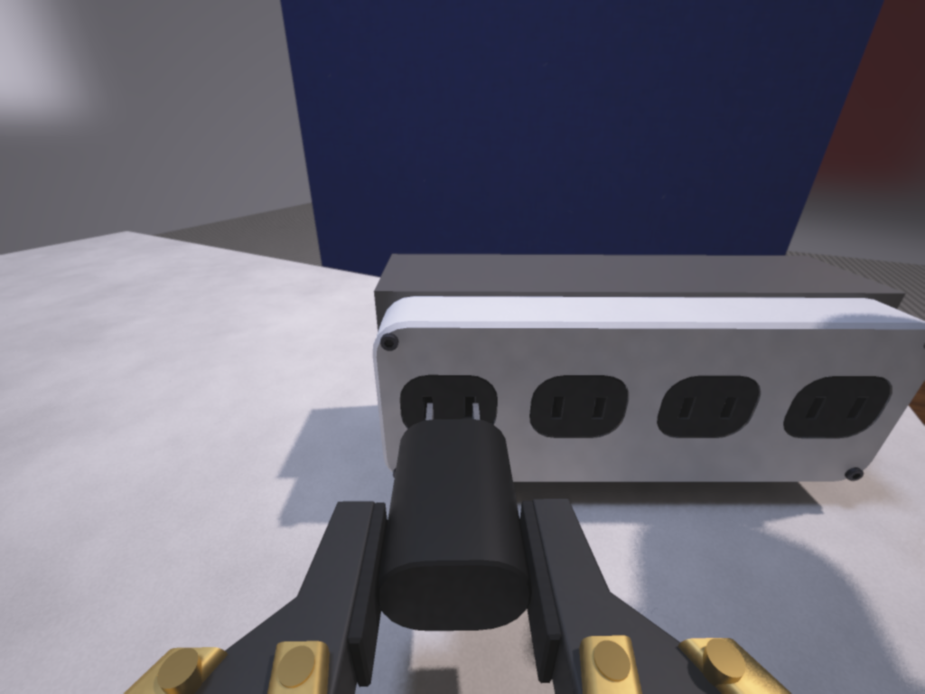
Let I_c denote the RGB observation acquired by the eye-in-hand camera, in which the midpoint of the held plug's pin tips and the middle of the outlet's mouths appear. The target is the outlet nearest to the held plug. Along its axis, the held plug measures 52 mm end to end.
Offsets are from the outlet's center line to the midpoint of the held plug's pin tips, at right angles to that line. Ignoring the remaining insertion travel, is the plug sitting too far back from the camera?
No.

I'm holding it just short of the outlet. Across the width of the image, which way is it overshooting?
To the right.

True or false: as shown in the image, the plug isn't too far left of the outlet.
True

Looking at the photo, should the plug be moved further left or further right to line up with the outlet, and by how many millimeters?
Further left, 1 mm
